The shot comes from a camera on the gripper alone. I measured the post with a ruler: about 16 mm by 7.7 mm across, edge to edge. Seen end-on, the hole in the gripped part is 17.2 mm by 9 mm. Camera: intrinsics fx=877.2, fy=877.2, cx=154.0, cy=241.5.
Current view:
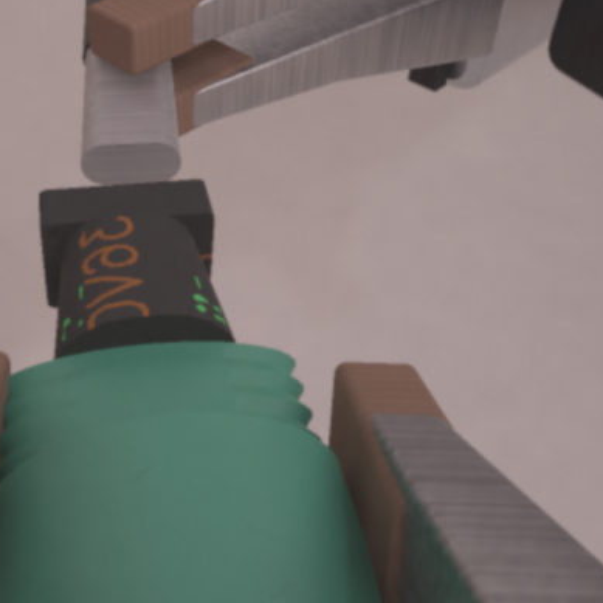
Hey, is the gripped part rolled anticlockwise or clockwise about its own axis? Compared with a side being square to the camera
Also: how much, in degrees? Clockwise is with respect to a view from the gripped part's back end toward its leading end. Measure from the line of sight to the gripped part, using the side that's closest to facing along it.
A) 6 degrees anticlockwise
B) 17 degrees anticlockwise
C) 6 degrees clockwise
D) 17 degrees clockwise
C
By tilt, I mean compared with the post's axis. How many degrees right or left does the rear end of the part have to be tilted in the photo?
5° left.
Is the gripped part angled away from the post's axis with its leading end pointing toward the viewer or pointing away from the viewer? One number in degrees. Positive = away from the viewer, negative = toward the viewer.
0
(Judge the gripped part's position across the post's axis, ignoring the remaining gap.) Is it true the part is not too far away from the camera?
No
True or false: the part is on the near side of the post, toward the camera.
False
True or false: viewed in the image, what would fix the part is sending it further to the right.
True
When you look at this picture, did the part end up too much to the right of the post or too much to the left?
left
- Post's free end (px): (130, 164)
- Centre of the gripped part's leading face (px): (123, 225)
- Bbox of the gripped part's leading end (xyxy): [37, 177, 205, 271]
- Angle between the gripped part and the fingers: 27 degrees
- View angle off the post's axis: 36 degrees
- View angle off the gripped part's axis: 39 degrees
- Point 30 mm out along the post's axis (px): (134, 296)
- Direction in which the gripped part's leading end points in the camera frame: [-0.12, -0.64, 0.76]
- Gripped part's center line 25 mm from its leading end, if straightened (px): (125, 351)
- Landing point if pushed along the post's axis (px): (122, 171)
